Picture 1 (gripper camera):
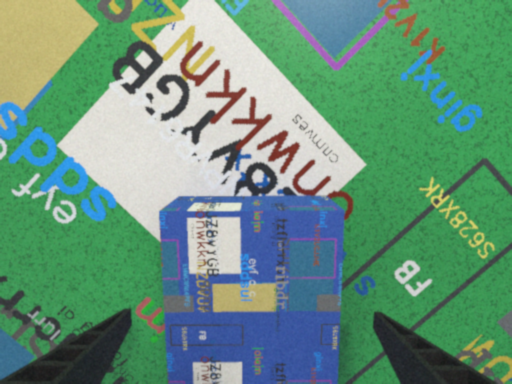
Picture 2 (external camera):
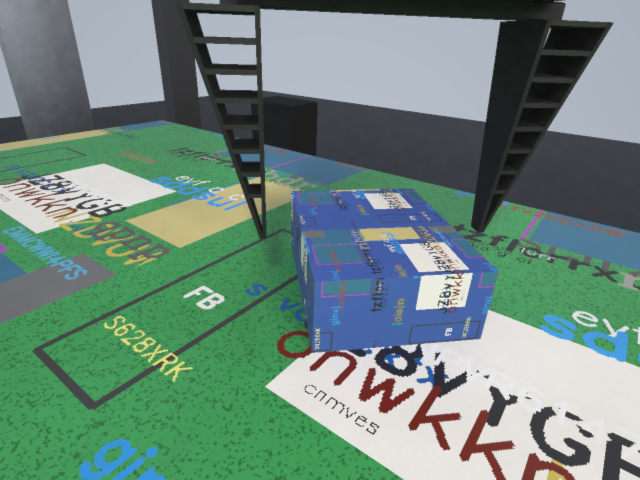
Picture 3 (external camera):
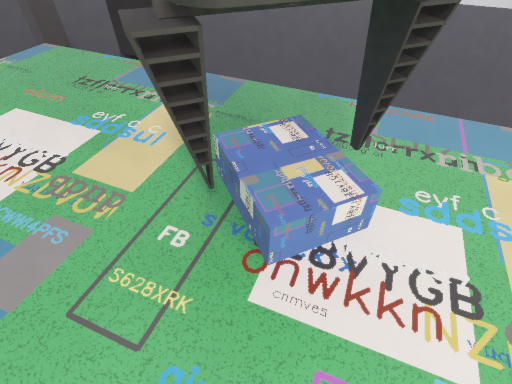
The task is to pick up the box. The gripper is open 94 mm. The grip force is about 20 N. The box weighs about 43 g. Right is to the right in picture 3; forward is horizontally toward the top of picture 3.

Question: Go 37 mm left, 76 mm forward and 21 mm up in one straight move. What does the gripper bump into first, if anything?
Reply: Nothing
